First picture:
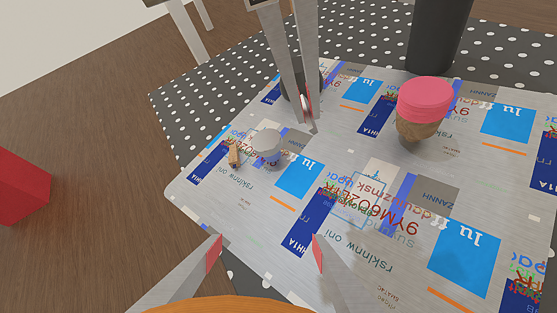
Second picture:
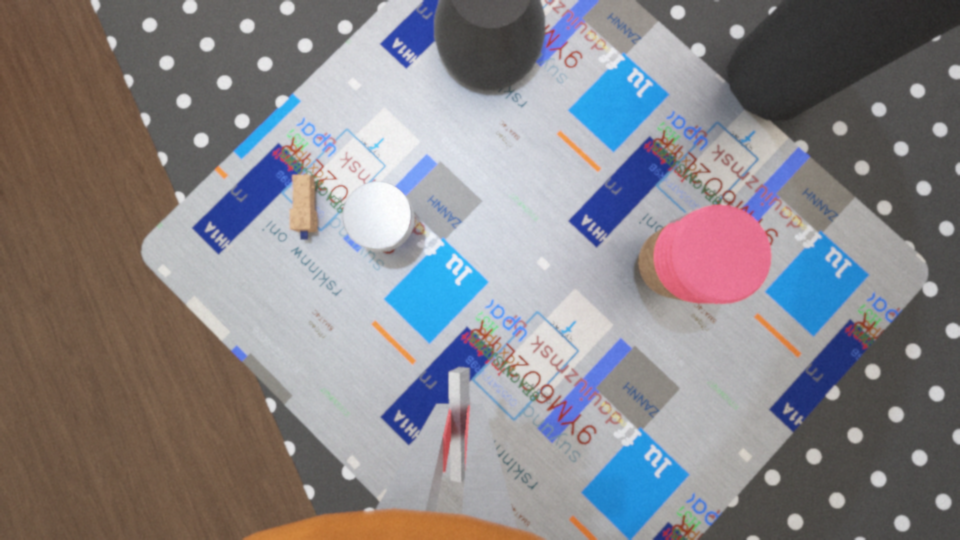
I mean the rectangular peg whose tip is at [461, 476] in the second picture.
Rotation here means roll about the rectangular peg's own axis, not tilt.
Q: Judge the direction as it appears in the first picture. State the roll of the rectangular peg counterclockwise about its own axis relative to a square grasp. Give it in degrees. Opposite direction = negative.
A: +25

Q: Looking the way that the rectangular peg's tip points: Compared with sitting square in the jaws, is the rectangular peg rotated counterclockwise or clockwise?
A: Clockwise

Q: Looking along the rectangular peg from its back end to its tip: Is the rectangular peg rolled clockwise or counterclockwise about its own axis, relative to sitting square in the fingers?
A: Clockwise
